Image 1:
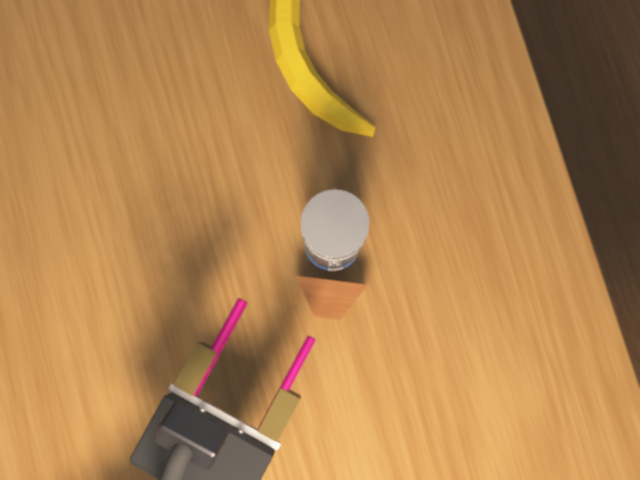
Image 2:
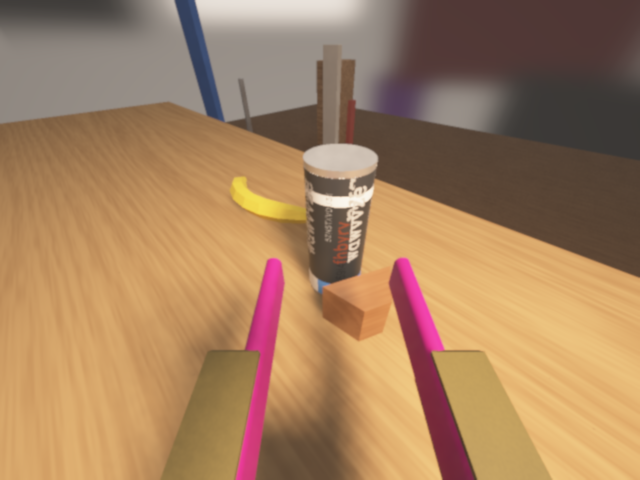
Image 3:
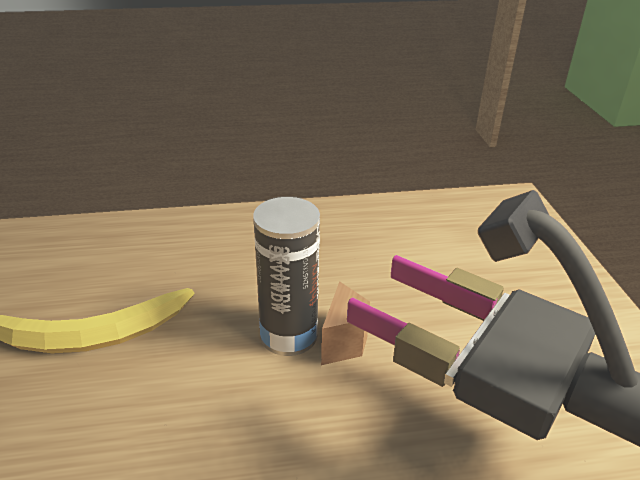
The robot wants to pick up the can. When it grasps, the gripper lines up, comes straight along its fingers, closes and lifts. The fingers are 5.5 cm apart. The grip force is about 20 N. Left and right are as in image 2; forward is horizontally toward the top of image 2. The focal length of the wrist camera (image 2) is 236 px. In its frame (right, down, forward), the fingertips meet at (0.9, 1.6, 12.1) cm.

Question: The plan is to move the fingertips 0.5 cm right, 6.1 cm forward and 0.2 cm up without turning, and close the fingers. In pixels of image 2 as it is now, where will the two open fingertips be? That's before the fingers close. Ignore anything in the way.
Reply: (301, 205) and (378, 205)

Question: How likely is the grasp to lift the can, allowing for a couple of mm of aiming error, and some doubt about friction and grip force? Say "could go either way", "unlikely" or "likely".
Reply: unlikely

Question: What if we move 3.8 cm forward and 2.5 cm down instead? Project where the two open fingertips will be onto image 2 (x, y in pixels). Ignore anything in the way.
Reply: (293, 256) and (371, 256)

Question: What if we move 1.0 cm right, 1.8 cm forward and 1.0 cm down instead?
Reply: (304, 260) and (396, 259)

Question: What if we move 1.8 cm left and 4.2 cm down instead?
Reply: (261, 317) and (348, 317)

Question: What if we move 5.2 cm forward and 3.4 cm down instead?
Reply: (296, 252) and (367, 252)
